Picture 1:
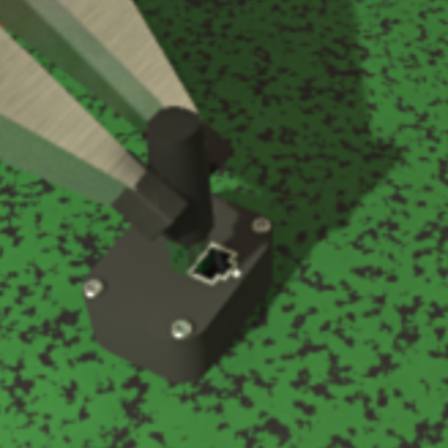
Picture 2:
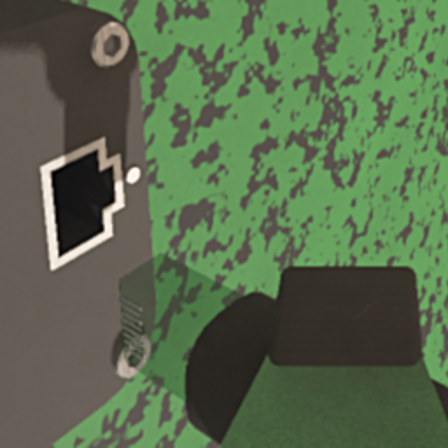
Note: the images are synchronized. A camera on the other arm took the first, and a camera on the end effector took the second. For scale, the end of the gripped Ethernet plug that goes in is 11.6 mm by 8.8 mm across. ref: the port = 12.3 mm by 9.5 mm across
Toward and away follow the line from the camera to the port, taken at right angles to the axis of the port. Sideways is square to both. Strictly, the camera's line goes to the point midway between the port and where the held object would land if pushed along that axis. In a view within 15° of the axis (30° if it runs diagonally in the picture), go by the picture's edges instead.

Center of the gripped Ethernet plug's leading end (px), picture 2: [142, 306]
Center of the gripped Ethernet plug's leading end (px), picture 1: [191, 261]

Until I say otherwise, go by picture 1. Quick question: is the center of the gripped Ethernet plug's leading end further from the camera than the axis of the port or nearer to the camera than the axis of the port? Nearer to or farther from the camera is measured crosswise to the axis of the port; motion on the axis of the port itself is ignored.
Nearer

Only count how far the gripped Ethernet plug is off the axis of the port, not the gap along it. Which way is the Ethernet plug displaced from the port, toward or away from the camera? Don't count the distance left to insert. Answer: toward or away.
toward
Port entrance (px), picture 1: [212, 263]
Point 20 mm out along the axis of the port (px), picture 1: [208, 219]

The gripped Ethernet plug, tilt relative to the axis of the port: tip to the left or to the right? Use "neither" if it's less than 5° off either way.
neither
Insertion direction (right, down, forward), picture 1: [0.08, 0.51, 0.86]
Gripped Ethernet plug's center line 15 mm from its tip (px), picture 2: [228, 356]

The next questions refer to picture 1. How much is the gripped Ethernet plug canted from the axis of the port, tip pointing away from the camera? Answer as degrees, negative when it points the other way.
0
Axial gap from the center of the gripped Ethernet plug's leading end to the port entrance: 11.5 mm

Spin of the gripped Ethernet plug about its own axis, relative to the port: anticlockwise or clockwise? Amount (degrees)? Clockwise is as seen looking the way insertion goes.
0°
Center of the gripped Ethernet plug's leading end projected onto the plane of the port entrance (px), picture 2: [84, 273]
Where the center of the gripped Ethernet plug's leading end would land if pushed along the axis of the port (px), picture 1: [194, 286]
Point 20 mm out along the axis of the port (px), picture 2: [185, 256]
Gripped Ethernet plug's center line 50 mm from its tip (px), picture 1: [175, 134]
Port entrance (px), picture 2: [78, 202]

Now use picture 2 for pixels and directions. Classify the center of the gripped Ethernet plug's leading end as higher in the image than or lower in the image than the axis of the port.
Lower

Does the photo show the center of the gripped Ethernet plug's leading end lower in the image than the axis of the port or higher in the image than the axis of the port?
Lower
